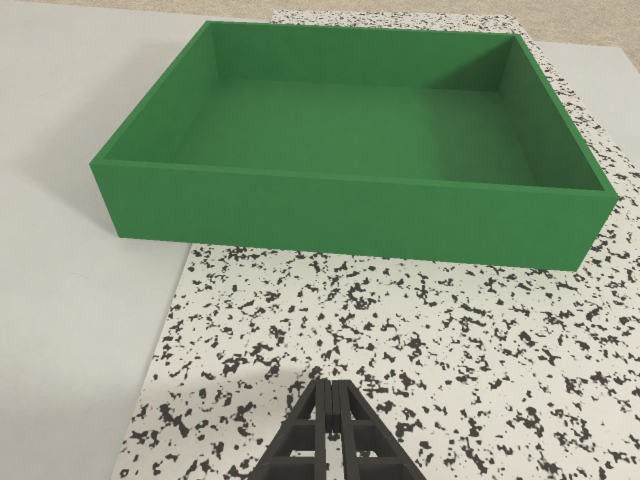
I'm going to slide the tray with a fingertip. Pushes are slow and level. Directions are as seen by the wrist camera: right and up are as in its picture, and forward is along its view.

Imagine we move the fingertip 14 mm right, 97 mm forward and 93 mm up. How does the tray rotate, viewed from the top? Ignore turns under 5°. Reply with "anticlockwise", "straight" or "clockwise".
straight

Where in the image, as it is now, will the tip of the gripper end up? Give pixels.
[352, 163]

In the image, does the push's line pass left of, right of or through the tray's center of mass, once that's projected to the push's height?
Through it
